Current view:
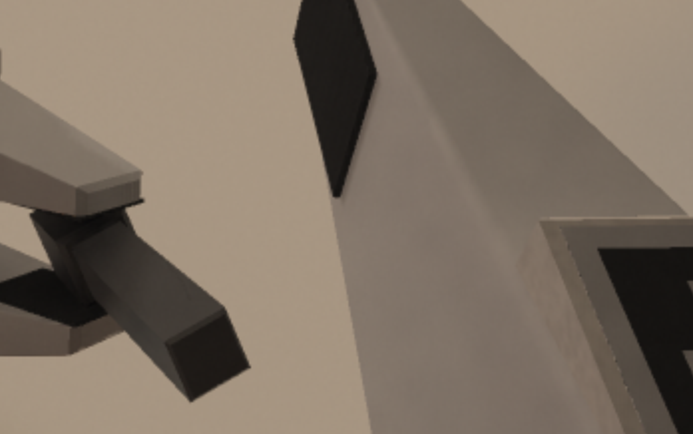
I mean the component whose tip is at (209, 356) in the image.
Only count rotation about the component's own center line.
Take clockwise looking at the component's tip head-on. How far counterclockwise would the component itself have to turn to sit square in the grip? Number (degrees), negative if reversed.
-27
